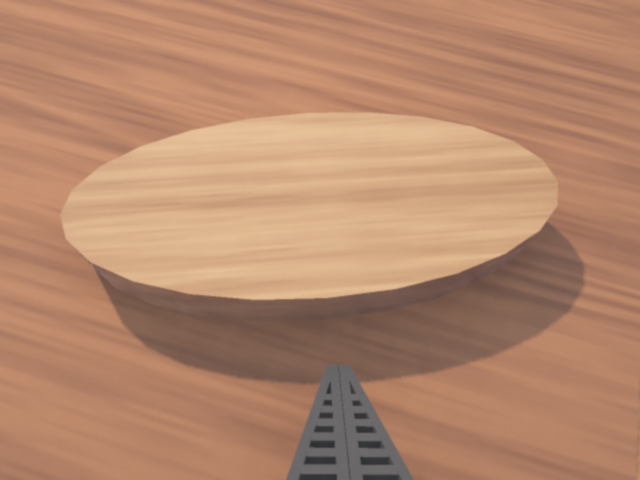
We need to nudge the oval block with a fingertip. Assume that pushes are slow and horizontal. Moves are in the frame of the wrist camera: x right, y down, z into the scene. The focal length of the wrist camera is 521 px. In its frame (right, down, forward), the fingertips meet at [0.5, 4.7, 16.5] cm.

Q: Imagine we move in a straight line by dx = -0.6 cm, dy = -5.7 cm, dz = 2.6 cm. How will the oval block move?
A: It slides along with almost no turn.

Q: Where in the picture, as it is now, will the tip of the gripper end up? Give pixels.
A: [318, 213]

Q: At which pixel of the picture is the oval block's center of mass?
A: [315, 214]

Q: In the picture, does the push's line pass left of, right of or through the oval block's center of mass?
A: Through it
